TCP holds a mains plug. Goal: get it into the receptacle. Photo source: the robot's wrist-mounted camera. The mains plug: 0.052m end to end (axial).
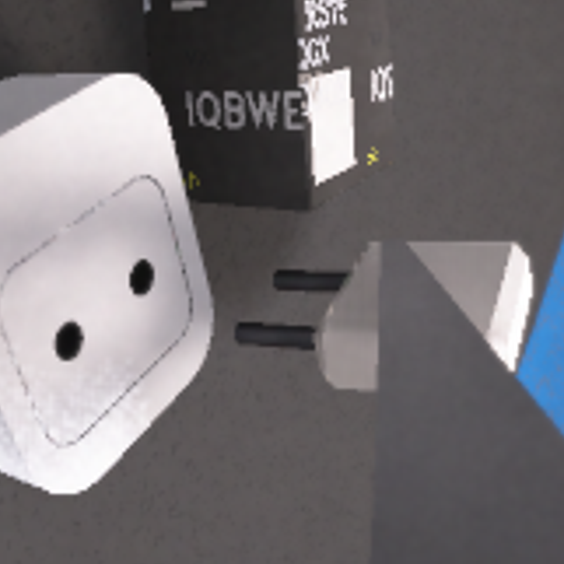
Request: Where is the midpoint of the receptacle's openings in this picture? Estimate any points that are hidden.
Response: (107, 308)
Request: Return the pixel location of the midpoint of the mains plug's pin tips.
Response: (257, 305)
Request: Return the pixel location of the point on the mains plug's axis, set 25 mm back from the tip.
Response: (377, 311)
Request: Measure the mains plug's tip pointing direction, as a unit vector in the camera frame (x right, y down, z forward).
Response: [-0.90, 0.03, 0.43]
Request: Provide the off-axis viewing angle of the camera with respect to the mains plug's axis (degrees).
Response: 64
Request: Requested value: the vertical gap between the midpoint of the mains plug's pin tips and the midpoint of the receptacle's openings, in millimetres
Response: 3.0
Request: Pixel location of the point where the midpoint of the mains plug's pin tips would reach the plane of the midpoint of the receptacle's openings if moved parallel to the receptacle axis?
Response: (245, 303)
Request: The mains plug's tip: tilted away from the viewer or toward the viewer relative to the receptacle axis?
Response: Toward
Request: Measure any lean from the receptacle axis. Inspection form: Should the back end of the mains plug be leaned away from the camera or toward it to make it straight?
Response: The back end should be leaned 4° toward the camera.
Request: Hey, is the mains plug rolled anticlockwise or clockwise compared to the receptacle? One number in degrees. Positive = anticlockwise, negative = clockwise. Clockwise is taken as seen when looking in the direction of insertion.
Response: 0
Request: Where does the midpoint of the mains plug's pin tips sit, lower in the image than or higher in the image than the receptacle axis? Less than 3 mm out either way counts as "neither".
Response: Higher
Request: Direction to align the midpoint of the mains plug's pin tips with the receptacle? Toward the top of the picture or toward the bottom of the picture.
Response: Down
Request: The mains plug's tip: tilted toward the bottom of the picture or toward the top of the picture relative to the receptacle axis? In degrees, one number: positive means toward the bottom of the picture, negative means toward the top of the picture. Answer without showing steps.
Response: 5
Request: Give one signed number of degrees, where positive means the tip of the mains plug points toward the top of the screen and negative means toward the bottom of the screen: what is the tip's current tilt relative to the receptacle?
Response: -5
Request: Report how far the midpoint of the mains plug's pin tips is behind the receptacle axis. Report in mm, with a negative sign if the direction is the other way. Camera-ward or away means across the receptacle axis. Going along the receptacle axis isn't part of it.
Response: 41.2
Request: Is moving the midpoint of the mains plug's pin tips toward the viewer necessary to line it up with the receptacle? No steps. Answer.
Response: Yes
